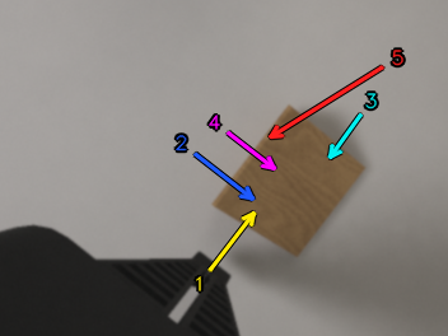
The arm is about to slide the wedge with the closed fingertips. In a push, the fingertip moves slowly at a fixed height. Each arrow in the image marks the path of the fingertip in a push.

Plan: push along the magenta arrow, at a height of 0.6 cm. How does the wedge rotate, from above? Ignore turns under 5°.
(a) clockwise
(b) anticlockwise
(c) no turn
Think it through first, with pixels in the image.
The push goes from [228, 133] to [273, 168].
In the image, it goes mostly right.
The center of mass is at [283, 176].
The push's line passes through the center of mass.
Pushing right, through the center of mass, slides it with almost no turn.
Answer: c
